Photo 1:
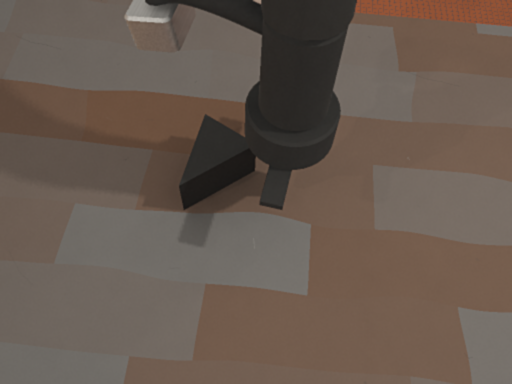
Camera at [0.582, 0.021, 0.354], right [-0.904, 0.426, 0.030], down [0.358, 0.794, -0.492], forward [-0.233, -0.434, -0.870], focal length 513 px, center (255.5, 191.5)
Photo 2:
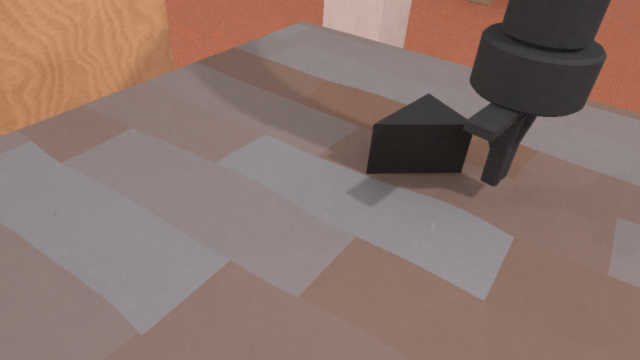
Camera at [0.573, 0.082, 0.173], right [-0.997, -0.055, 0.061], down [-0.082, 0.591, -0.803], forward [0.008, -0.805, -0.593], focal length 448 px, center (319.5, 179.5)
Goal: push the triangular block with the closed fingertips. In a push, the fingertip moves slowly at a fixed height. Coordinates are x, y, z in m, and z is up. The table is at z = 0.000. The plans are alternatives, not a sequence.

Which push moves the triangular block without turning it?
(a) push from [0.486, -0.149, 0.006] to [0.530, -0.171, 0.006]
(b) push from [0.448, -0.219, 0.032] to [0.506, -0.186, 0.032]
(b)

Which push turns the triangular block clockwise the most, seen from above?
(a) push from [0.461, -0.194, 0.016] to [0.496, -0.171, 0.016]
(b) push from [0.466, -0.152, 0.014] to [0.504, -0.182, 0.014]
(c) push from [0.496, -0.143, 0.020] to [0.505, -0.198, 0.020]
(a)

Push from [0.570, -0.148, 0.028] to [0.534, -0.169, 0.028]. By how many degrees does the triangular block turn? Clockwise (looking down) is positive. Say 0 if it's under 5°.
0

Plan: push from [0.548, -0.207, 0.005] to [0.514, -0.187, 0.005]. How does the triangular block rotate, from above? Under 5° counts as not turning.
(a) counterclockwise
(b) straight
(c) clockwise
b

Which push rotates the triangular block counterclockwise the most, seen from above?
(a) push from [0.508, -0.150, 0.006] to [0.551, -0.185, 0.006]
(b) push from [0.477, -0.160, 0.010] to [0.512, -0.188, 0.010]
(b)
